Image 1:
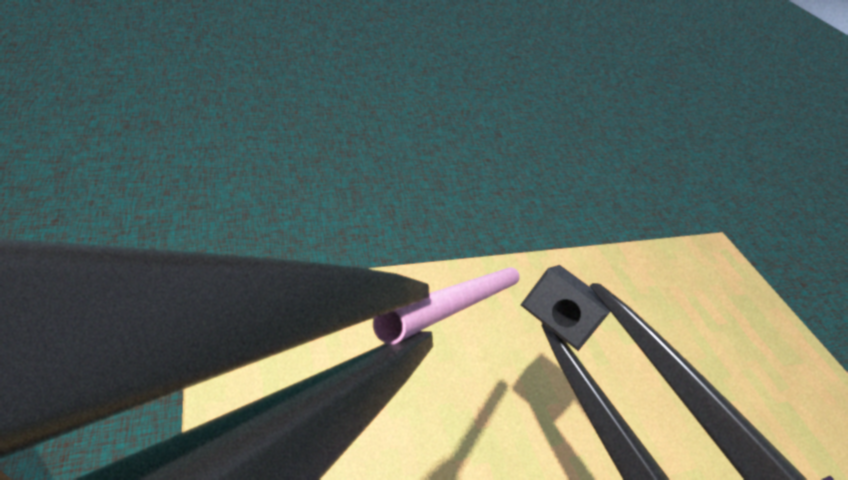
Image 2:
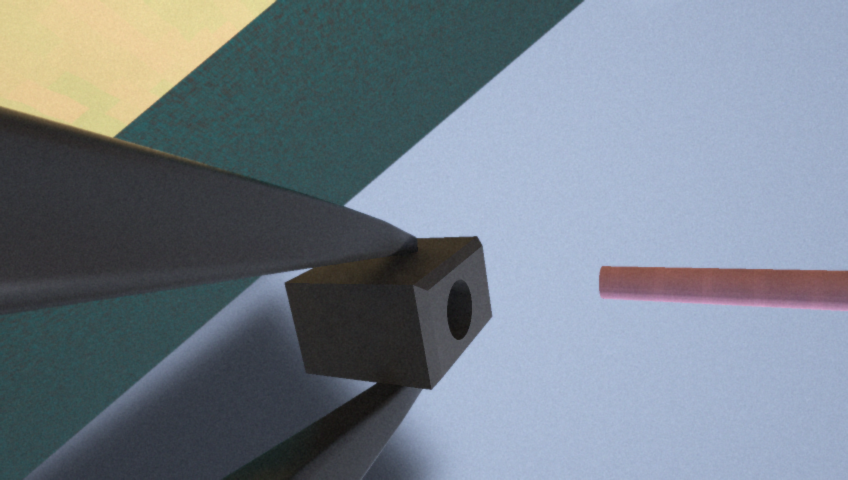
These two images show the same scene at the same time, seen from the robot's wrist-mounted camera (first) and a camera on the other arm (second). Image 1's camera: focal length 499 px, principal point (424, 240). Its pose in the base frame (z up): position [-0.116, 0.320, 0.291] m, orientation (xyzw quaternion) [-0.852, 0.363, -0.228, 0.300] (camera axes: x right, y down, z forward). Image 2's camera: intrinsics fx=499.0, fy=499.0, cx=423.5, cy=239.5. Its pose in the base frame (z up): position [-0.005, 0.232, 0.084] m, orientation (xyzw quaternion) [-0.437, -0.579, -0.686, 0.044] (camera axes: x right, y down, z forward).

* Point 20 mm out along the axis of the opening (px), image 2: (541, 312)
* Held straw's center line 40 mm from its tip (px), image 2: (787, 288)
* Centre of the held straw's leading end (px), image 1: (510, 276)
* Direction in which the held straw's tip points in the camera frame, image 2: [-0.86, 0.01, 0.51]
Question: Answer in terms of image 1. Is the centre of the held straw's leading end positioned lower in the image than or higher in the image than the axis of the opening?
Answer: Higher
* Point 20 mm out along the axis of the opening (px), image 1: (559, 319)
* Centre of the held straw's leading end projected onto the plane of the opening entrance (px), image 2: (500, 281)
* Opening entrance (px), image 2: (460, 309)
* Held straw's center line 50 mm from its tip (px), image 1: (481, 288)
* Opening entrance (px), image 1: (566, 313)
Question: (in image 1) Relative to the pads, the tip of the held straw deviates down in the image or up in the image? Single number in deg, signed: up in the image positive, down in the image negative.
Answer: 0.0
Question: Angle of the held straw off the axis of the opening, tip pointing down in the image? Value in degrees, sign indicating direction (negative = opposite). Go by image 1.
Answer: -1.0
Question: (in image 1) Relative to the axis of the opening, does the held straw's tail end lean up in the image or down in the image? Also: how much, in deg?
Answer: Down, 1.0°
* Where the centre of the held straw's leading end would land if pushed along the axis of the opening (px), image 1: (524, 272)
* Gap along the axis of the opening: 28.5 mm
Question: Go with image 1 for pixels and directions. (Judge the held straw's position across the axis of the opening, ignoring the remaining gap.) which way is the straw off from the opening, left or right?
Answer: left
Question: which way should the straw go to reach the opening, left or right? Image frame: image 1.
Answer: right
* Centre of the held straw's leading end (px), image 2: (602, 282)
